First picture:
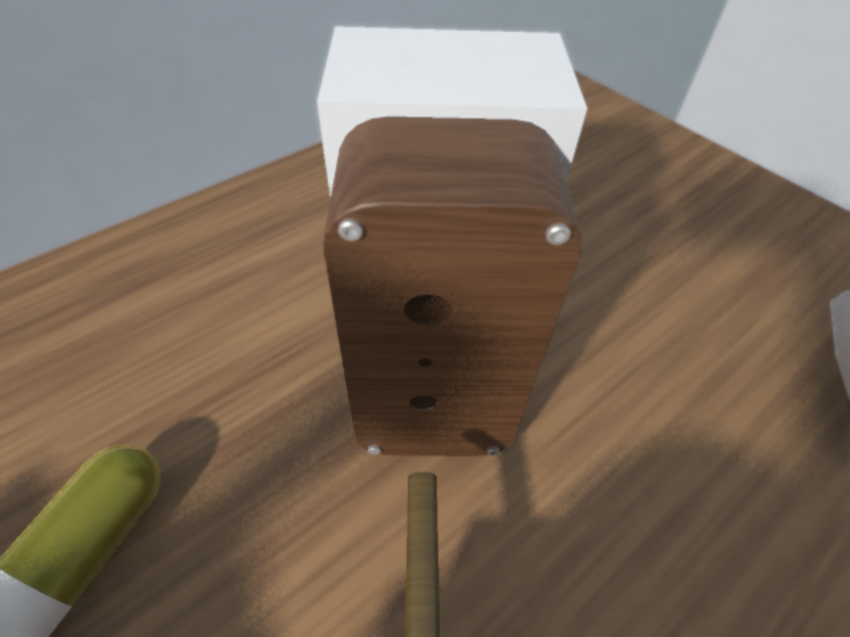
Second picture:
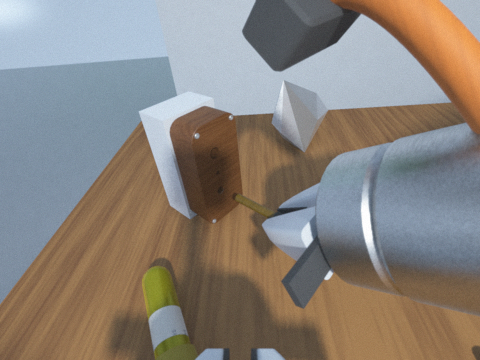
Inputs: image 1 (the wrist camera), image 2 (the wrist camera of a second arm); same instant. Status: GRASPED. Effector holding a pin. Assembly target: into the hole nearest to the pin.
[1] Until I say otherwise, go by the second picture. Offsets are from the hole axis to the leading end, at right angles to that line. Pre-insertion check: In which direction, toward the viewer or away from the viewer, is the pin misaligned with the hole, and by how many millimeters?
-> Toward the viewer, 2.1 mm

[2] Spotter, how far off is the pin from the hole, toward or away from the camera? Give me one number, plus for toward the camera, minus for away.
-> +2.1 mm

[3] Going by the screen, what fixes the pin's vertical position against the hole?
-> Bring it lower

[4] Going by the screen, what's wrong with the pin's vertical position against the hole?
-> It's high
